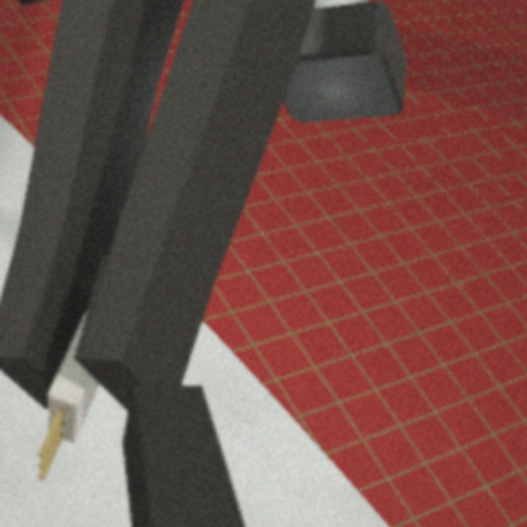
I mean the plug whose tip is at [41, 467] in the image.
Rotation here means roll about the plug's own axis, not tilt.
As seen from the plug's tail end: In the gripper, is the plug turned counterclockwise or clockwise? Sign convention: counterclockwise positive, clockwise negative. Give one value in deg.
27
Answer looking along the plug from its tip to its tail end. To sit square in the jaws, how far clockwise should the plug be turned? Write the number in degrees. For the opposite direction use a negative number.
-27
